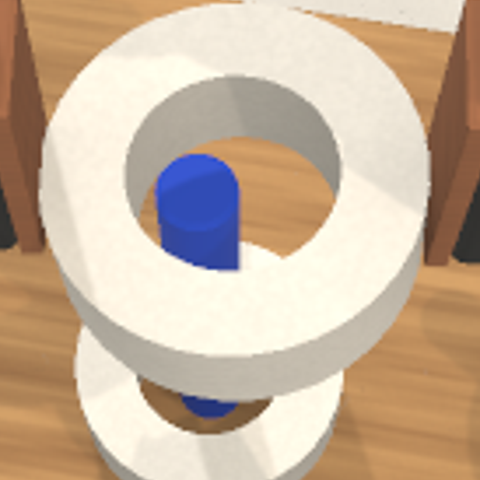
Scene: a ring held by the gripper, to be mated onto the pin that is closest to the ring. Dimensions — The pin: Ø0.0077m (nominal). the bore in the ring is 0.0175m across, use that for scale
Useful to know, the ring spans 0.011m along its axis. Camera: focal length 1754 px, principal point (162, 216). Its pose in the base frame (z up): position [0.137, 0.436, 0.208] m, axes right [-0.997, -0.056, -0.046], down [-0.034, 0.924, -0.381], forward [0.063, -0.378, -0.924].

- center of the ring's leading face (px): (238, 227)
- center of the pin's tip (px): (197, 189)
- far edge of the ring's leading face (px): (231, 67)
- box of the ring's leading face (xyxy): [57, 67, 422, 401]
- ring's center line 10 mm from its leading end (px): (232, 177)
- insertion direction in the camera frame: [0.05, 0.38, 0.92]
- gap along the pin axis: 5.5 mm
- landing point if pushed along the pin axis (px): (239, 250)
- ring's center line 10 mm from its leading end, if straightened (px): (238, 181)
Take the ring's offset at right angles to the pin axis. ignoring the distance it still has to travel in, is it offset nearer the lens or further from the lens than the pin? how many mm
nearer the lens, 6.1 mm
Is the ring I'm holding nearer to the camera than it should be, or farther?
It's nearer than it should be.
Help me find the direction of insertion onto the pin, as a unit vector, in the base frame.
[0.00, 0.00, -1.00]
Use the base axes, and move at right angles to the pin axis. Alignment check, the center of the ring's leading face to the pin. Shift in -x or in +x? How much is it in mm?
+x, 4.0 mm
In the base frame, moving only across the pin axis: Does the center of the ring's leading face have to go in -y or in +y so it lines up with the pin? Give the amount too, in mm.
-y, 5.7 mm
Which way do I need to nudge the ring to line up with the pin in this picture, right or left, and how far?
Left, 3.5 mm
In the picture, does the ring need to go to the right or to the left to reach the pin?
It needs to go to the left.
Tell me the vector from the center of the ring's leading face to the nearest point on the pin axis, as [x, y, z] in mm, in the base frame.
[4.0, -5.7, 0.0]
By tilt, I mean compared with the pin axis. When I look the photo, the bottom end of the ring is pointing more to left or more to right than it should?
right
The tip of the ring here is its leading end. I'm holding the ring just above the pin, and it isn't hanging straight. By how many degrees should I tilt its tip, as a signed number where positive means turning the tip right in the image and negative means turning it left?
-2°
